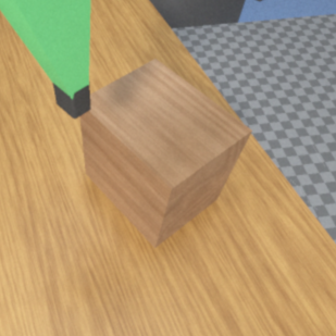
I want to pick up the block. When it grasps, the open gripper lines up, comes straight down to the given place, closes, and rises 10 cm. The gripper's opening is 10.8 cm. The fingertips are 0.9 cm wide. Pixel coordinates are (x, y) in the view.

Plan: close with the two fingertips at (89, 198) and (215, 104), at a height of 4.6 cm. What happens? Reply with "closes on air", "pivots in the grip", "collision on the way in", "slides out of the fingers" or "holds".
holds
